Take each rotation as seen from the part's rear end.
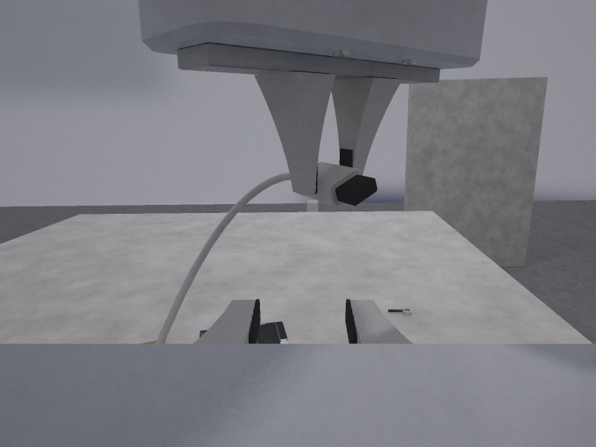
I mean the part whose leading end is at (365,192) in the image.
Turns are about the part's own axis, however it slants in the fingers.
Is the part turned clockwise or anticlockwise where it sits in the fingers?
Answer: clockwise
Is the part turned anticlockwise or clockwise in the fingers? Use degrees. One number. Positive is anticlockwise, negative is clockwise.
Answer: -21
